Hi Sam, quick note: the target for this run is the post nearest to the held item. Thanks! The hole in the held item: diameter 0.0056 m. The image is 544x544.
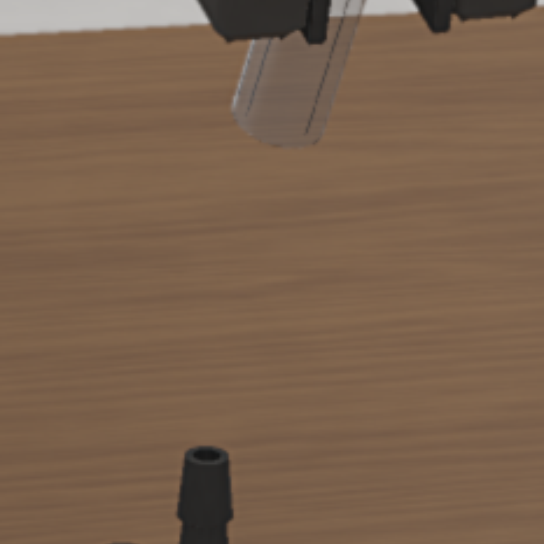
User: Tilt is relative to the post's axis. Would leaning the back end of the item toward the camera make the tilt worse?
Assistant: Yes
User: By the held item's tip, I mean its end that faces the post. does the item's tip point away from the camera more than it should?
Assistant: yes
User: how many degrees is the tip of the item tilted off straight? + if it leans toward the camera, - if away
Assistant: -12°
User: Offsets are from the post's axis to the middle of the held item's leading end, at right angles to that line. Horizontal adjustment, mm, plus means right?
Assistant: -5.2 mm
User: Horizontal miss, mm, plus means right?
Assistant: 5.2 mm
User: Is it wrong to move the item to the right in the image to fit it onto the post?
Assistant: Yes
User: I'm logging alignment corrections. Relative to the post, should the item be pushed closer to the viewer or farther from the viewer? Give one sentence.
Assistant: It should be pushed farther from the viewer.
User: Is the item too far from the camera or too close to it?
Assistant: Too close to the camera, by 4.6 mm.
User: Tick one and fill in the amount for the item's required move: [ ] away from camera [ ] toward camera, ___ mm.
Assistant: Away from camera, 4.6 mm
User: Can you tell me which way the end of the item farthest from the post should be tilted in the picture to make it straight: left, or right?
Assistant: Left
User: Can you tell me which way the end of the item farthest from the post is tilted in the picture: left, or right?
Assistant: Right
